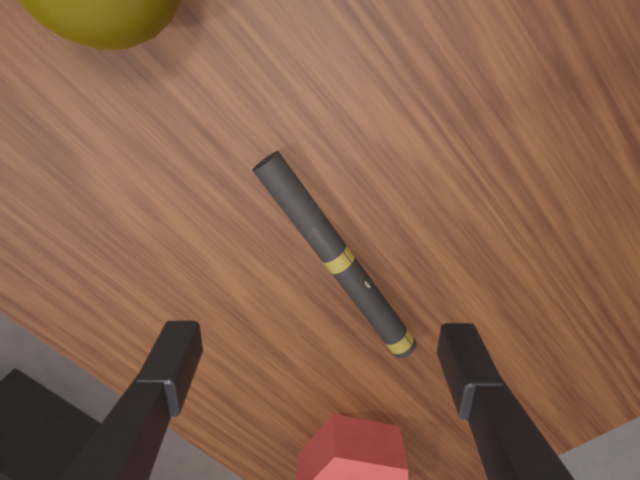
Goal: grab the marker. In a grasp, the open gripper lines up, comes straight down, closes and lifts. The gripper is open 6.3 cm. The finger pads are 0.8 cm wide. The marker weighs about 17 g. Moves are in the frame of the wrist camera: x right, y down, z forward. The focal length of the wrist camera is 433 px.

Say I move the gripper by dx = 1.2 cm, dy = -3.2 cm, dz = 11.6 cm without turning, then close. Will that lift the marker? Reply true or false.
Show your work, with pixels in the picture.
Open fingertips: [284, 227] and [402, 228]
Their height above the table: 0.5 cm
Way in: clear.
The fingers overlap it by 1.1 cm from their tips.
Width at the pads: 2.2 cm
Once gripped, the pads press on it head-on.
Weight: about 17 g
Center of mass: [342, 263], 2.6 cm horizontally from the middle of where it's gripped
The pads can hold that.
Answer: true
